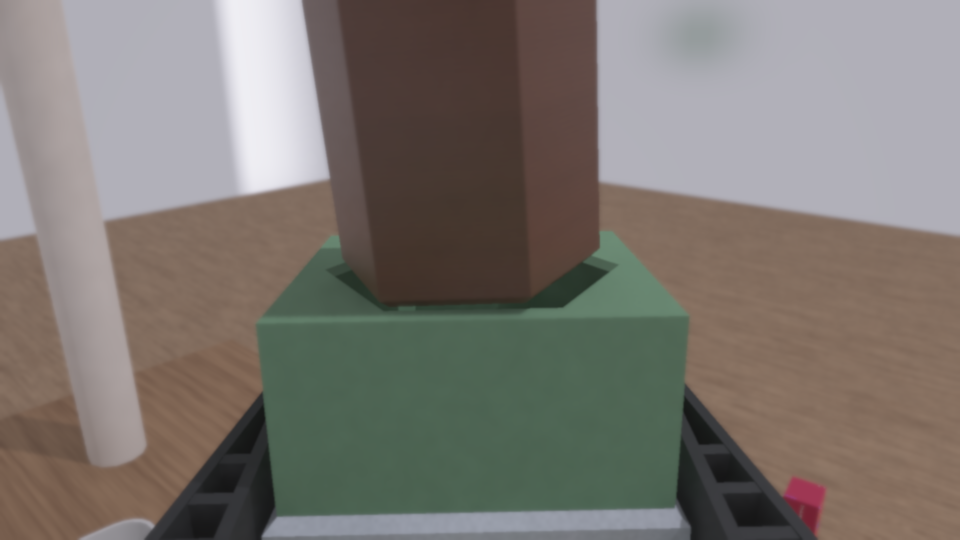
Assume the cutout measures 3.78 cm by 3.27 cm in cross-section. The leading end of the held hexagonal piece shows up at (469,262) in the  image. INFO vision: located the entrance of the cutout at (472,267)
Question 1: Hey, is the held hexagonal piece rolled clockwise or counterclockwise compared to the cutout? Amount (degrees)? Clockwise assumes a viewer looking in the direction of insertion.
6° clockwise
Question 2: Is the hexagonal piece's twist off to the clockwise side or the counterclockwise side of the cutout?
clockwise
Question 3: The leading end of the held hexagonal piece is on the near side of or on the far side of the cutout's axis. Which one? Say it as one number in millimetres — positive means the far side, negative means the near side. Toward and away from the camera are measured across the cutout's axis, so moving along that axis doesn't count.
-4.0
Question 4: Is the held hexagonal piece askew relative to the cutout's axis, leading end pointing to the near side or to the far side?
Far side
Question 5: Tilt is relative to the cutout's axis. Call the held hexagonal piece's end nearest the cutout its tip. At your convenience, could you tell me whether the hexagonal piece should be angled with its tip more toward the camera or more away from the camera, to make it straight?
Toward
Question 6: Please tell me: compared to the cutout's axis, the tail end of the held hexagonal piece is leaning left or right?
Left
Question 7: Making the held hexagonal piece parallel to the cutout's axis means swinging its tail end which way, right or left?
Right
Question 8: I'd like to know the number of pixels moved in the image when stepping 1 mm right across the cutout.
7.3
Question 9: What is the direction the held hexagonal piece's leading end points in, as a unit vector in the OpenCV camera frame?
[0.08, 0.93, 0.36]
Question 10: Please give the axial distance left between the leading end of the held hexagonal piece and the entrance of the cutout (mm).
1.8
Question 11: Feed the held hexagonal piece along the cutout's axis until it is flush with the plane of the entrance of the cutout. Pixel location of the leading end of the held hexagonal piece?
(469,275)
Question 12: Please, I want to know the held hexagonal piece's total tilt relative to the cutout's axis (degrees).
6
